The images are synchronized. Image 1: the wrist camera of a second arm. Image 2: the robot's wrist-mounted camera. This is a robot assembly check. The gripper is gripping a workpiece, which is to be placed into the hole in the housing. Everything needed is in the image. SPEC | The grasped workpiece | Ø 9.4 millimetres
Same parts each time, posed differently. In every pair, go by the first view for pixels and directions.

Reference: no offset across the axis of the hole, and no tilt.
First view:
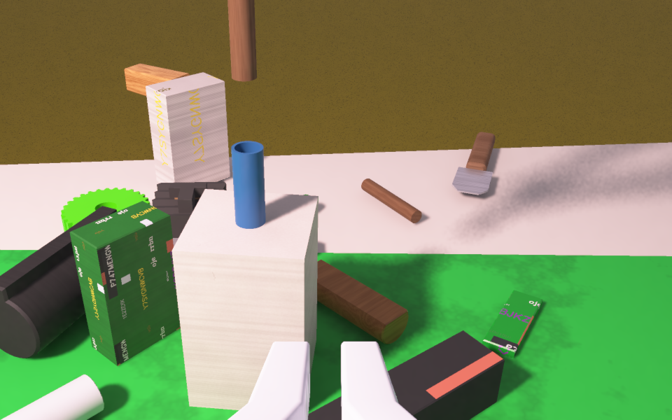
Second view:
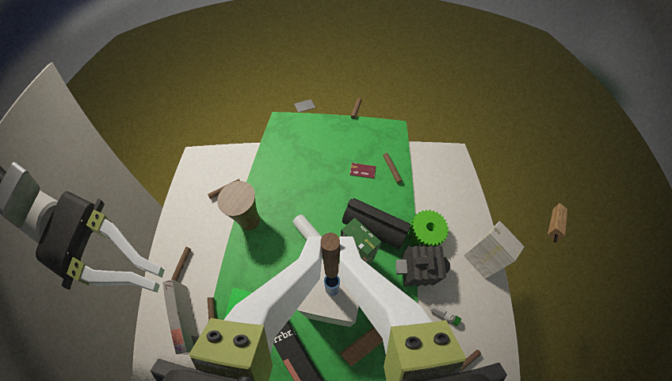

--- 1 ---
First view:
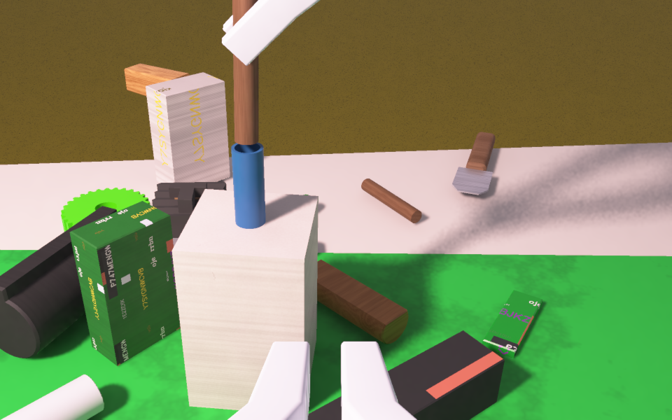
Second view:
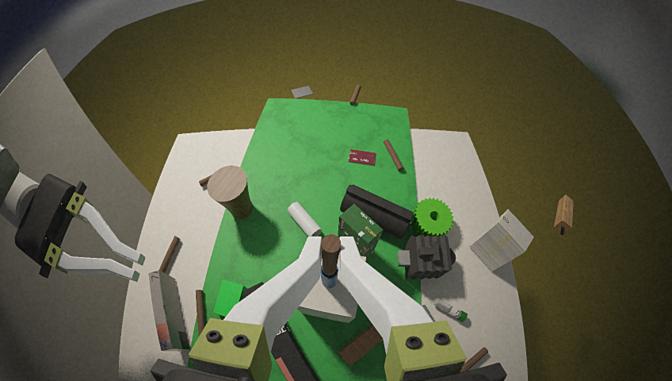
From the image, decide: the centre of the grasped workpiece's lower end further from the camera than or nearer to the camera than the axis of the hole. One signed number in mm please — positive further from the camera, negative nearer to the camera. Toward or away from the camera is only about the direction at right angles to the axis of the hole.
0.1
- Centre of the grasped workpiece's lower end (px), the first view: (246, 140)
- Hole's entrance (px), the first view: (247, 147)
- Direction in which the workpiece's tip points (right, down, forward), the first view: [-0.05, 0.88, 0.46]
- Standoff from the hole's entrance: 3.0 mm

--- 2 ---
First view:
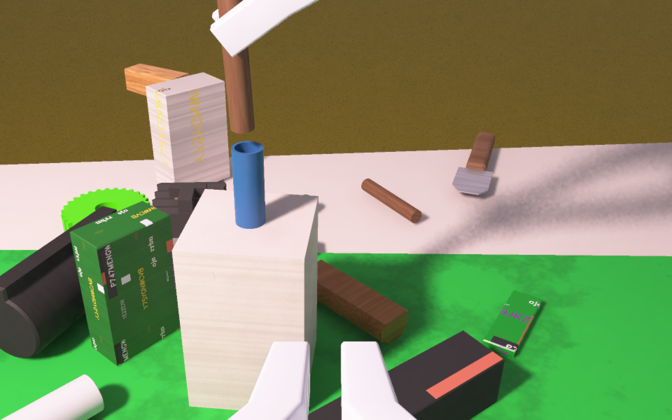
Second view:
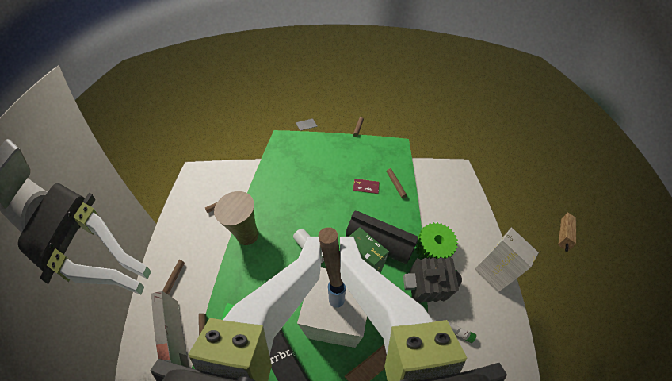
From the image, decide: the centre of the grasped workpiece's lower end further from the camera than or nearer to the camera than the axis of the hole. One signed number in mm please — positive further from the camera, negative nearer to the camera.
-0.4
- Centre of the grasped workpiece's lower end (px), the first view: (242, 127)
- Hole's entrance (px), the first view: (247, 147)
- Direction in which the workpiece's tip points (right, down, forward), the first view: [0.01, 0.83, 0.56]
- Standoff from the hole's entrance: 8.6 mm

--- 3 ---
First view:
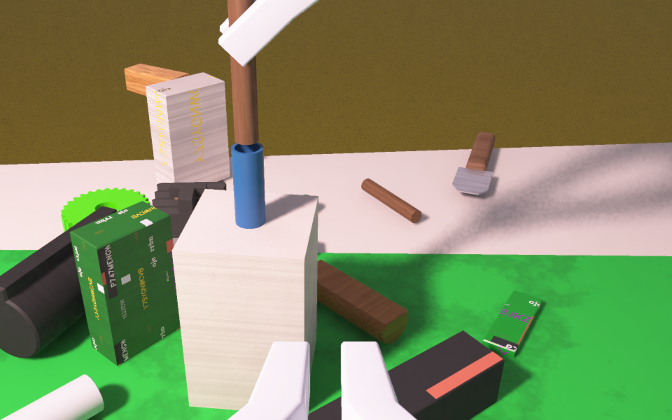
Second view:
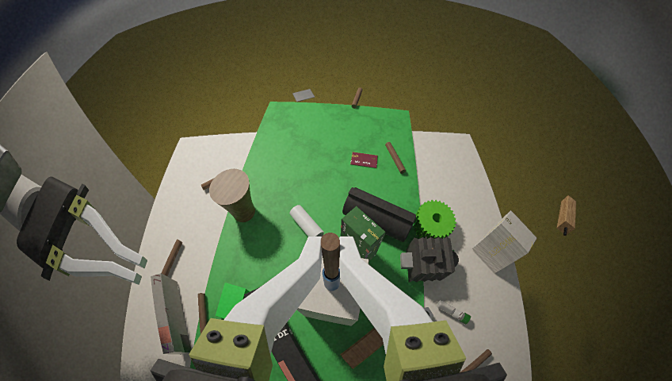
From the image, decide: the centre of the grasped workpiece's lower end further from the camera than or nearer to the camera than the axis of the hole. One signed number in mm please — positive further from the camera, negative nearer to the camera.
0.3
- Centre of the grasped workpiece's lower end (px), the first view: (246, 140)
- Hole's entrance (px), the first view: (247, 147)
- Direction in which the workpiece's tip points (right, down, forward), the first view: [-0.03, 0.87, 0.50]
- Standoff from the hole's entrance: 3.1 mm
